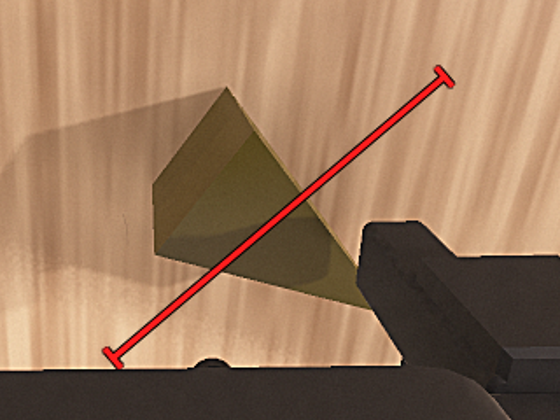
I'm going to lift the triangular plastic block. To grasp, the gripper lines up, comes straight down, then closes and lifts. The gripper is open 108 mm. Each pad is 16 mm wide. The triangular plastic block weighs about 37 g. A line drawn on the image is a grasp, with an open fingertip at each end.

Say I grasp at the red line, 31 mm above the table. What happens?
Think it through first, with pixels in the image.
Open fingertips: (112, 358) and (444, 76)
Way in: clear.
The fingers overlap it by 8 mm from their tips.
Width at the pads: 28 mm
Once gripped, the pads press on it about 20° from head-on.
Weight: about 37 g
Center of mass: (252, 199), 2 mm horizontally from the middle of where it's gripped
The pads can hold that.
Answer: It's held firmly, and lifts cleanly.
